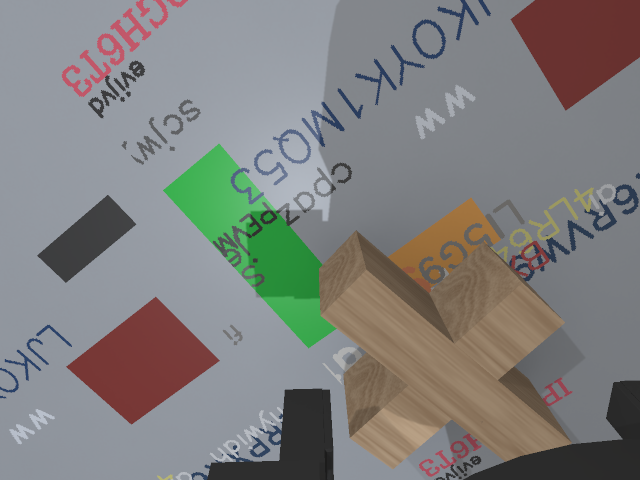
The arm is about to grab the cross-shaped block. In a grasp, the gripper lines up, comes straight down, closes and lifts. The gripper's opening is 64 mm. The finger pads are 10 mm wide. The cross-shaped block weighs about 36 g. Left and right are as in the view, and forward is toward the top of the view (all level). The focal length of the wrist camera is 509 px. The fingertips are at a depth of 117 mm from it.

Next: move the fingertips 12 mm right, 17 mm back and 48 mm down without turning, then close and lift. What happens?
A finger hits the cross-shaped block on the way in.
